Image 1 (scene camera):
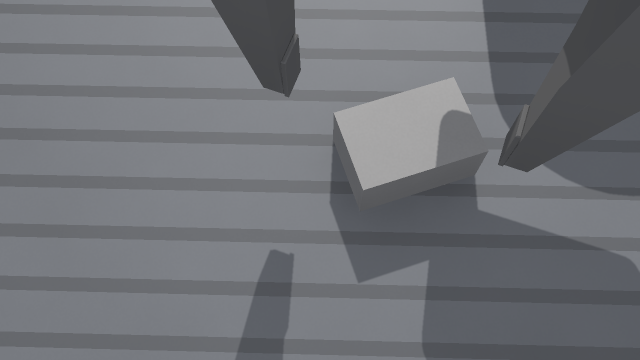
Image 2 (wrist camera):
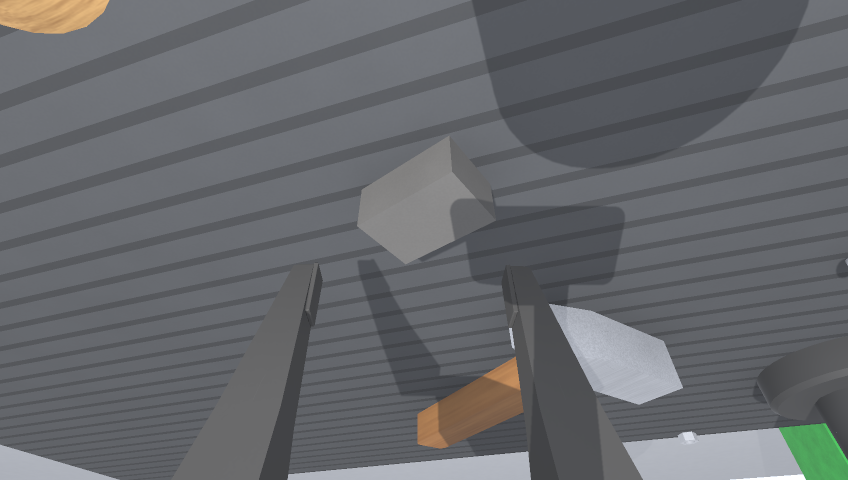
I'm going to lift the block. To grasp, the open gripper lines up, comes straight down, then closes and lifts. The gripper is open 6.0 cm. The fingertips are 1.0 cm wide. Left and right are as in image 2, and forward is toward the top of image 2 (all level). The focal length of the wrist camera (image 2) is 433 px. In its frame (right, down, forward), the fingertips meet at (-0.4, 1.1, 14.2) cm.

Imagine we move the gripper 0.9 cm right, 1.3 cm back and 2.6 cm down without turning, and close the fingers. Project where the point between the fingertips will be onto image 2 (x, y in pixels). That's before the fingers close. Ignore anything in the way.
(436, 238)

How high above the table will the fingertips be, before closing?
1.0 cm

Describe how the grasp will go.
It slips out as the fingers close.
